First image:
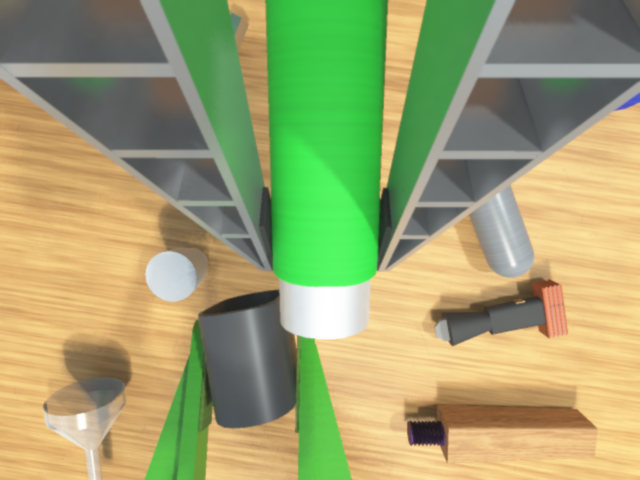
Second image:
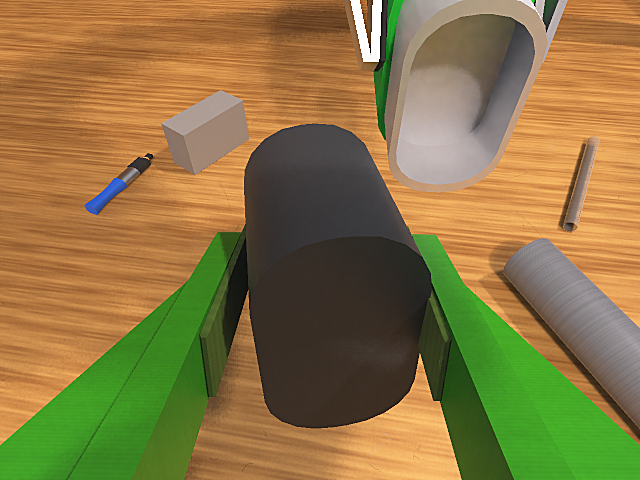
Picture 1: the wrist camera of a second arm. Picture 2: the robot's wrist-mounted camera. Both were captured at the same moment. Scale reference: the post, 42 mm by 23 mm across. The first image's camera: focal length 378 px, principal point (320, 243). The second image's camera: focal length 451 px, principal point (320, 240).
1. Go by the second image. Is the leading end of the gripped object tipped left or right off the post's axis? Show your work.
Leading end at (311, 222)
30 mm back along its center line: (337, 332)
If it were straight, that would be at (306, 357)
The difference has a component of 37.2 px right
At about 5.92 px/mm, that's 37.2 / 5.92 = 6.3 mm
Its back end leans asin(6.3 / 30) = 12° that way, so its leading end points left
So: left

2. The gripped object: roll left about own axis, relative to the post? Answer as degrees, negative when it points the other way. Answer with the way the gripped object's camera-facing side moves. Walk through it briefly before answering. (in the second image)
Across its leading end, its midline runs from (250, 229) to (370, 216)
Matched to the post, that would run from (250, 229) to (370, 216)
So it's rolled about 0°
So: 0

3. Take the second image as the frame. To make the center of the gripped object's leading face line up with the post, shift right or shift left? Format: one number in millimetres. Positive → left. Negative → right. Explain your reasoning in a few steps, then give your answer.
Leading end at (311, 222), post at (457, 114)
Gap along the axis ≈ 8.8 mm
Pushed straight on, it lands at (312, 192)
Its miss has a component of 149.9 px left
Scale that way ≈ 4.94 px/mm
Offset = 149.9 / 4.94 = 30.3 mm
So: -30.3

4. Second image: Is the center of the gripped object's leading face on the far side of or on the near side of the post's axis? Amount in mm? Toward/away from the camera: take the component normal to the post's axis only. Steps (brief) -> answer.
The second image: leading end at (311, 222), post at (457, 114)
The first image: leading end at (246, 300), post at (324, 302)
Let g be the gap along the axis, d the offset away from the second image's camera, and s the offset to the right in the second image
s ≈ -30.4 mm
In the second image it looks 12.0 mm out along the axis: 0.64 g + 0.74 d + 0.2 s = 12.0
In the first image it looks -0.5 mm out along the axis: 0.92 g - 0.39 d + 0.06 s = -0.5
Solving: g = 8.6 mm, d = 17.0 mm
So: far side, 17.0 mm

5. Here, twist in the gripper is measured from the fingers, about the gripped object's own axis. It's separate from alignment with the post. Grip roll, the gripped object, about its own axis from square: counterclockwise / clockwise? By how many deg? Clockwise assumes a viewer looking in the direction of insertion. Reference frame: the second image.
counterclockwise, 1°

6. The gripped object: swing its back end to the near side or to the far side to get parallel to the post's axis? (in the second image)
far side

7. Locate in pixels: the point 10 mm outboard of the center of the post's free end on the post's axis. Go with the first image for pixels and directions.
(324, 334)

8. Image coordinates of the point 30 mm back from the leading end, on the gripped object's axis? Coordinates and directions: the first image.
(261, 385)

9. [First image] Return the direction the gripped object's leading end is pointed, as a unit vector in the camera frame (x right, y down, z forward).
[-0.17, -0.99, 0.00]

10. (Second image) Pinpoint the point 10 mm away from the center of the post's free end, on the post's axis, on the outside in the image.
(467, 150)

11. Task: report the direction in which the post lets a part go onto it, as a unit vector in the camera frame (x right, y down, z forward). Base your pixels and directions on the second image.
[0.02, -0.80, 0.60]

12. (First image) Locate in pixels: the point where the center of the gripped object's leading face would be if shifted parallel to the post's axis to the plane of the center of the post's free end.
(245, 276)
